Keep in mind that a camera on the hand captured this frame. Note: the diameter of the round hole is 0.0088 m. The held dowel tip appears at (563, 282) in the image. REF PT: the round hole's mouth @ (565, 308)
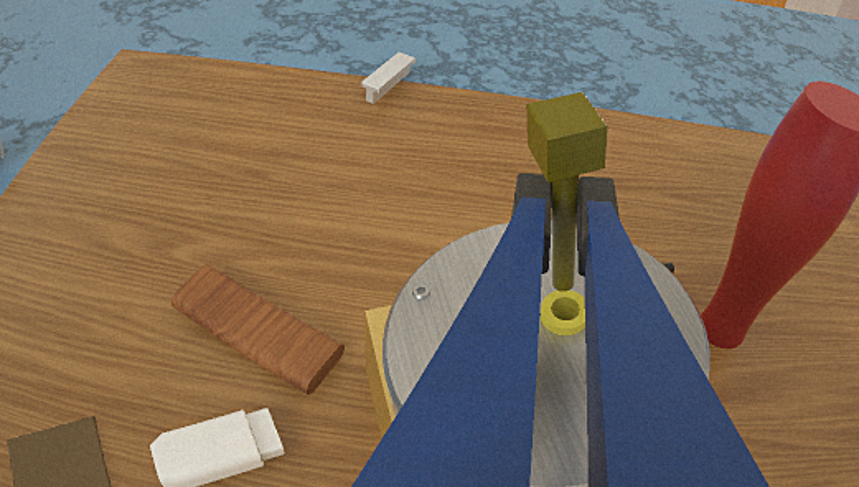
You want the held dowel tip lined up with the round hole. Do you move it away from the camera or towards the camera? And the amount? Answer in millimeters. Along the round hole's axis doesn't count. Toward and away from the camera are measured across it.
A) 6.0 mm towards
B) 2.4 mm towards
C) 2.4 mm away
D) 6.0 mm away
A

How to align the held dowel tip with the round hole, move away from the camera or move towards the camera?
towards

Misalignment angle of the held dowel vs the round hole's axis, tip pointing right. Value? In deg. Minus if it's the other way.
4

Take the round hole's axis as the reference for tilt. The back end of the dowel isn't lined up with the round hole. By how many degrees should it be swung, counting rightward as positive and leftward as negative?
+4°

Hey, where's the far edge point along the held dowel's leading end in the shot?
(564, 274)

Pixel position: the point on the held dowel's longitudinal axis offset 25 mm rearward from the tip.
(564, 225)

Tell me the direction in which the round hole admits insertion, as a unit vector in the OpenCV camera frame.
[-0.03, 0.76, 0.65]

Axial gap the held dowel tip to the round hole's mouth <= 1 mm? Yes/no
no

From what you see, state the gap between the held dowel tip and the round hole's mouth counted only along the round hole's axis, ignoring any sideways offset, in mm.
4.9

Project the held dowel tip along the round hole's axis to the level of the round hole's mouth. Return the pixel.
(561, 292)
